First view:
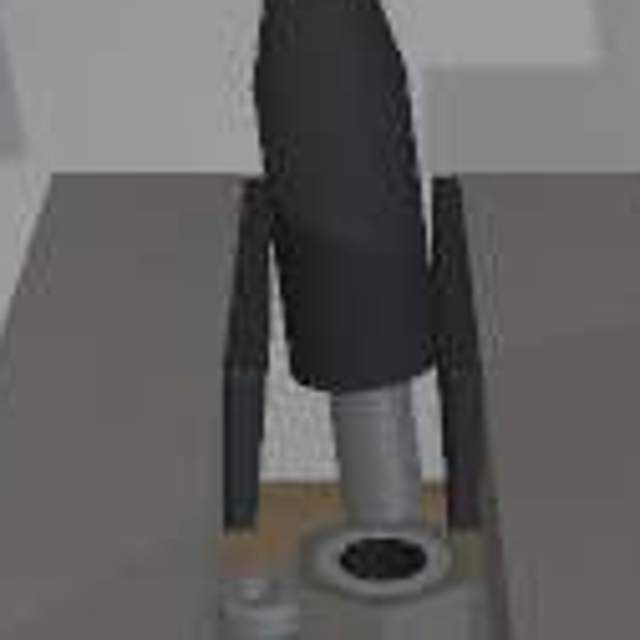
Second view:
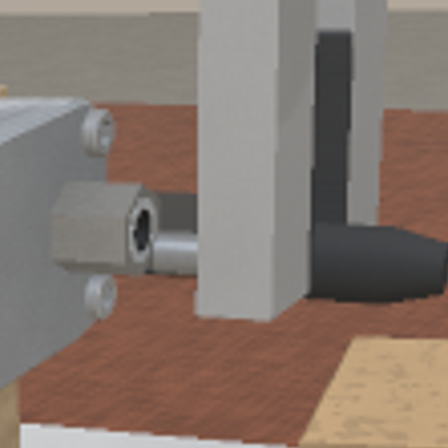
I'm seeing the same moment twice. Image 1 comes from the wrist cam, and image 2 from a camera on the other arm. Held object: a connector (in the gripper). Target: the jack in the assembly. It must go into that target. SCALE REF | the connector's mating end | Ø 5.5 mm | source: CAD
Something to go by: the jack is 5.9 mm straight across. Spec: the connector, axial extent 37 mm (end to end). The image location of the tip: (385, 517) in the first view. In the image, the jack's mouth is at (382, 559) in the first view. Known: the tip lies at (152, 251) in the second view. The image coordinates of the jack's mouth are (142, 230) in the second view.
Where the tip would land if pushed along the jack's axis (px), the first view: (385, 538)
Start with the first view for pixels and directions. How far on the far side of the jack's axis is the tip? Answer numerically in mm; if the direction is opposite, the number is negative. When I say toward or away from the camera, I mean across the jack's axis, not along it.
2.8
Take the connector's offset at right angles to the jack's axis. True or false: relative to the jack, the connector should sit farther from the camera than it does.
False
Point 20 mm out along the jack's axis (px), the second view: (288, 237)
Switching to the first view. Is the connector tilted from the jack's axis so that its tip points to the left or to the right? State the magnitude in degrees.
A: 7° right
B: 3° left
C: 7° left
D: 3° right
A
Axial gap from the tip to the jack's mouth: 1.5 mm
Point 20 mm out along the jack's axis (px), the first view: (382, 272)
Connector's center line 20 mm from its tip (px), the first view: (348, 231)
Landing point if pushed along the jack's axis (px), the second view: (141, 250)
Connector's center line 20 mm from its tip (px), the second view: (303, 260)
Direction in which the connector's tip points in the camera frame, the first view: [0.12, 0.98, 0.16]
